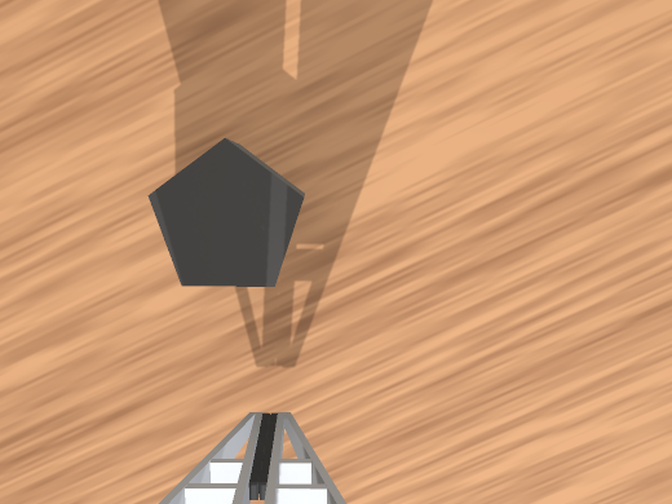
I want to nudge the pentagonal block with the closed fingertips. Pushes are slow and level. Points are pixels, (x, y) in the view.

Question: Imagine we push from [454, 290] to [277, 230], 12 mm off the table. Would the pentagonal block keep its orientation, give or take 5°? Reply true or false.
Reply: true
